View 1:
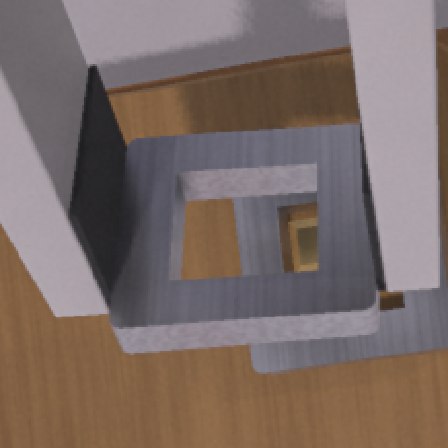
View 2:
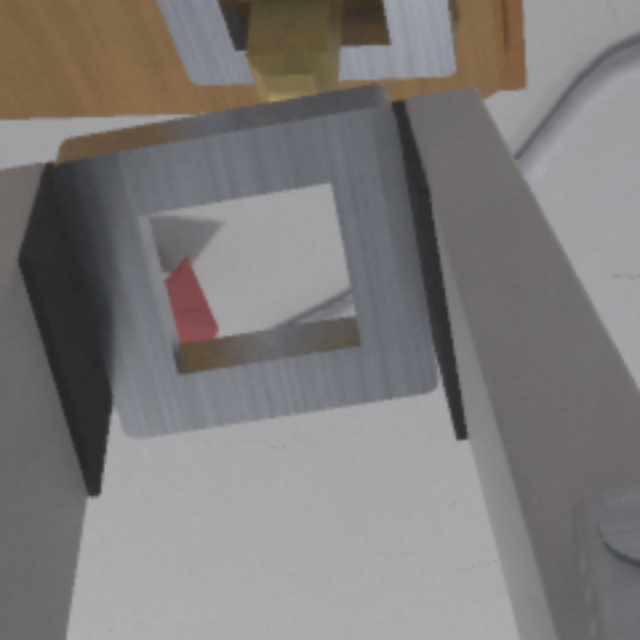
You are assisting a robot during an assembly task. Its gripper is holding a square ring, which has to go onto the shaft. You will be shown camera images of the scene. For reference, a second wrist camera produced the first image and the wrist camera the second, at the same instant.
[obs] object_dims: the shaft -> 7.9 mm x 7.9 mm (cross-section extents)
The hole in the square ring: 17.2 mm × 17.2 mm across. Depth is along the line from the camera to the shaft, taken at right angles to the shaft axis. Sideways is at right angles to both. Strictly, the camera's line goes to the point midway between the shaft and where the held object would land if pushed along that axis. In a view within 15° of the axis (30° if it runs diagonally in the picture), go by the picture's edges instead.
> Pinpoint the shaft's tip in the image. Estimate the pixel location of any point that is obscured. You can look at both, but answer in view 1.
(316, 244)
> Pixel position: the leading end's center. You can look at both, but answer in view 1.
(253, 247)
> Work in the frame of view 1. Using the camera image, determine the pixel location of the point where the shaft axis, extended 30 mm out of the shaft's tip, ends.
(233, 199)
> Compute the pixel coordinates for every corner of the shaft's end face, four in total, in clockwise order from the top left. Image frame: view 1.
(296, 228), (331, 223), (336, 259), (300, 265)
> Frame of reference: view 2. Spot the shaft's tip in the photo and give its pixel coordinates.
(291, 89)
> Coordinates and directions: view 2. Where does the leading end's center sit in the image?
(251, 253)
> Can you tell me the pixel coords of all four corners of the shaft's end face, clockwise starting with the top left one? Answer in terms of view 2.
(261, 76), (312, 74), (320, 102), (271, 104)
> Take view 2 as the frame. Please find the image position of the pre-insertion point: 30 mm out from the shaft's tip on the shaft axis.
(266, 383)
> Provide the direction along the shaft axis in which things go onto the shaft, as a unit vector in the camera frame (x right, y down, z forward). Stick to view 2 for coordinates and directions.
[0.10, -0.81, 0.58]
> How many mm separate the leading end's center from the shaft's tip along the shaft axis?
16 mm
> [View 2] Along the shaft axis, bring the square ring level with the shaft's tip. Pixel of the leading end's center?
(265, 105)
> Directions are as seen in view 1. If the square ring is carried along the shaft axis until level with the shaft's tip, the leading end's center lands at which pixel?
(296, 267)
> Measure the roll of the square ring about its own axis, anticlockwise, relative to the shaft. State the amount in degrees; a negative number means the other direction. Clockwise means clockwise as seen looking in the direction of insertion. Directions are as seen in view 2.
1
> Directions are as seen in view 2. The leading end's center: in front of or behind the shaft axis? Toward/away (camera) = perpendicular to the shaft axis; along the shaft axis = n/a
Behind
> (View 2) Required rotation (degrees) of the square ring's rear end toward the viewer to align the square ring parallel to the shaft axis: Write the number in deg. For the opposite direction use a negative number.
-32
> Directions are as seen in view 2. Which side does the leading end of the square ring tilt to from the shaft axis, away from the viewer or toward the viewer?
Away
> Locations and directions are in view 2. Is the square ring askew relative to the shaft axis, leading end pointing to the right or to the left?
Left
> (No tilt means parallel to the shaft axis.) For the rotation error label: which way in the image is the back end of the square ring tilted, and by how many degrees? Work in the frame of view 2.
Right, 4°
